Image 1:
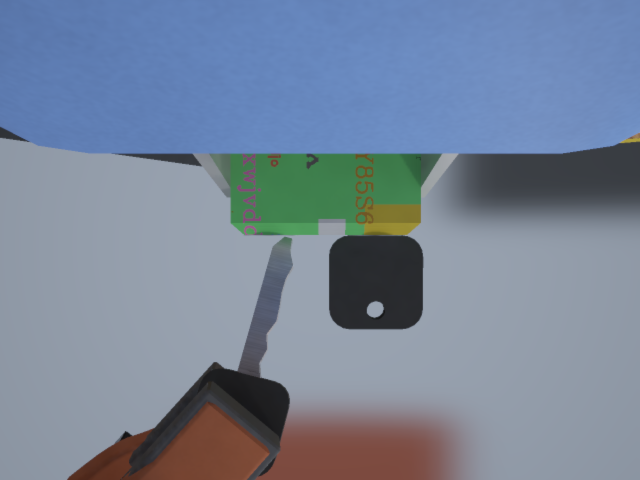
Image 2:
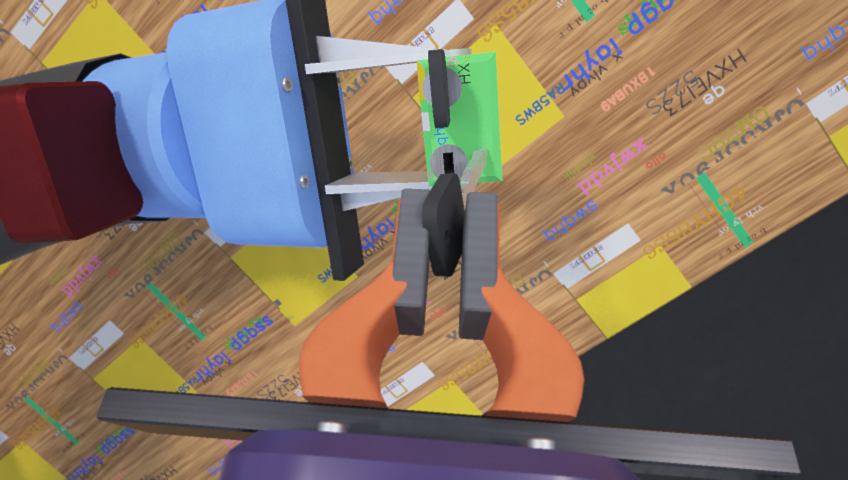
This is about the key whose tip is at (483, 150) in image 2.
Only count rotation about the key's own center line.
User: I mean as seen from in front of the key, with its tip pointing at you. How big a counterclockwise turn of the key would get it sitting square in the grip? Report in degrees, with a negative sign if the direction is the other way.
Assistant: 12
